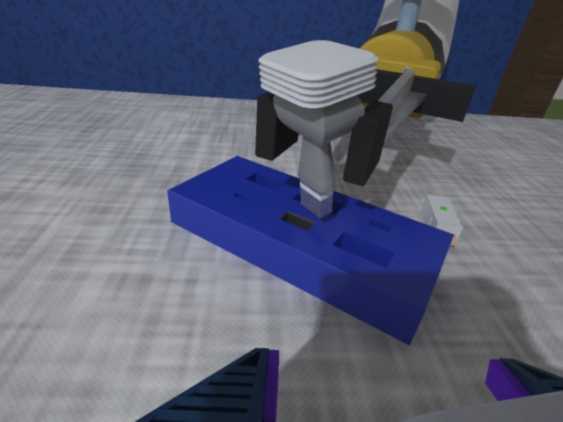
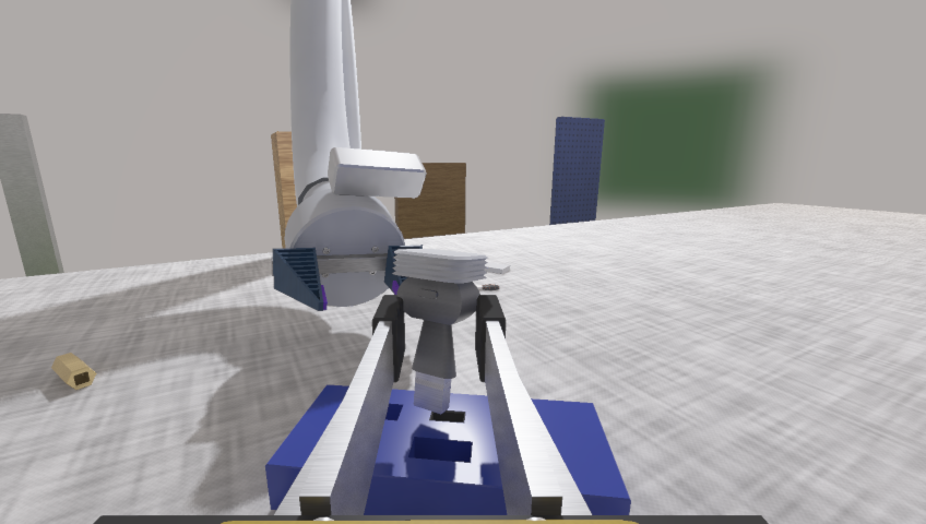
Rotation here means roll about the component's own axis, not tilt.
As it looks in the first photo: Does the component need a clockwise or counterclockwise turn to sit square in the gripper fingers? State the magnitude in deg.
counterclockwise, 28°

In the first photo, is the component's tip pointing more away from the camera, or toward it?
away

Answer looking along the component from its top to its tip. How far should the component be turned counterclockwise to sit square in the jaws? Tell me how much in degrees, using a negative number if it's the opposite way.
28

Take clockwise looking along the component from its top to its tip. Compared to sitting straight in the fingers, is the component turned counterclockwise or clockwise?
clockwise
